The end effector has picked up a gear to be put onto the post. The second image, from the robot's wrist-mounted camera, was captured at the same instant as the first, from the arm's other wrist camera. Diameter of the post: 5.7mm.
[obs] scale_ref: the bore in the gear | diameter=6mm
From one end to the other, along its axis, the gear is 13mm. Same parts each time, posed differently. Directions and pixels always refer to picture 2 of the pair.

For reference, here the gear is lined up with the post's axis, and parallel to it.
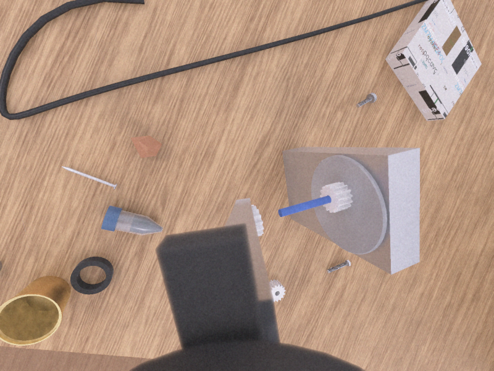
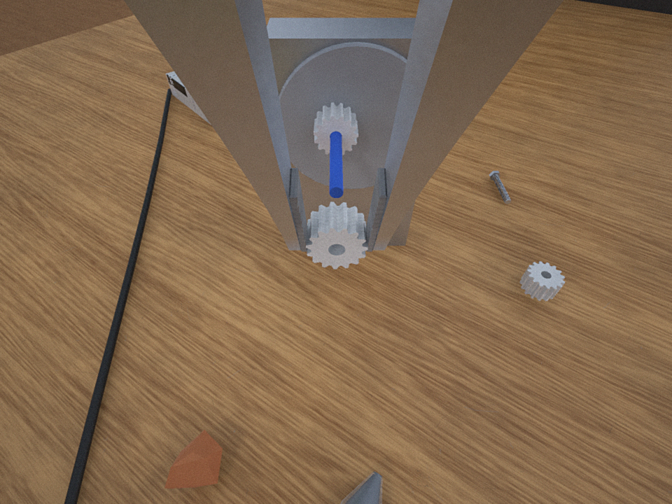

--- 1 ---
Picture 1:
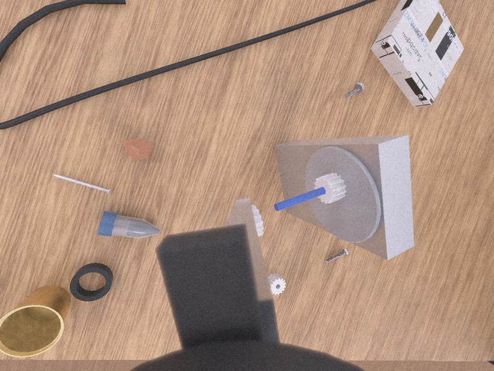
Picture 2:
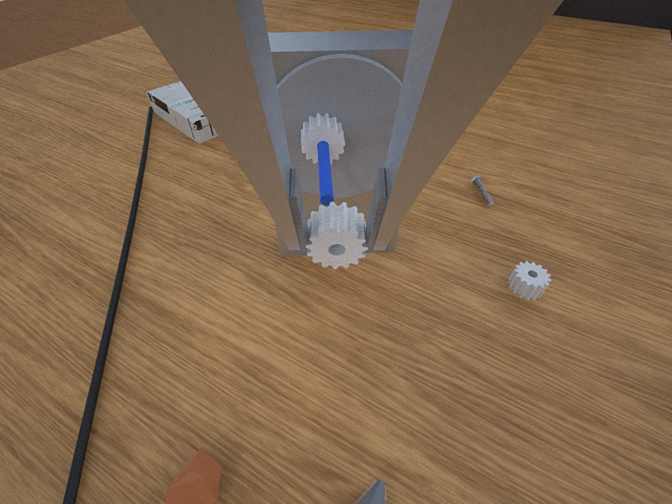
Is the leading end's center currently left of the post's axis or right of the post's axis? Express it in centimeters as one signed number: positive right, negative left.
0.30
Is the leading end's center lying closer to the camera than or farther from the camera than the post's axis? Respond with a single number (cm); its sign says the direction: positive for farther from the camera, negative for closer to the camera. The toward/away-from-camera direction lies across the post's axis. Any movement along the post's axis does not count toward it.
-0.23
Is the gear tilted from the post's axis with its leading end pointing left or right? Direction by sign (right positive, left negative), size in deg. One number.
3
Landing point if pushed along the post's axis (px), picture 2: [333, 195]

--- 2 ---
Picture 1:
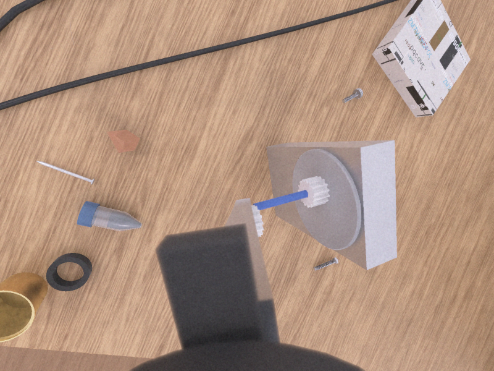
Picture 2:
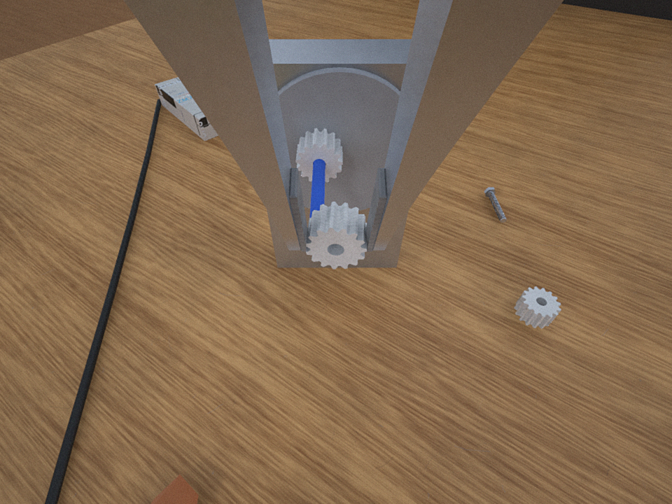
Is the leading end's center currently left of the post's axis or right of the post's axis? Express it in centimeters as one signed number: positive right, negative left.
0.82
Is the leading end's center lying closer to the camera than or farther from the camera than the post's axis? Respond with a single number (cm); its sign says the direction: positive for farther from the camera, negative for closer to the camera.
-0.41
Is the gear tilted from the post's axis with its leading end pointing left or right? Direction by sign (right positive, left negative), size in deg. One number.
4
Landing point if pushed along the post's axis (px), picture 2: [338, 222]
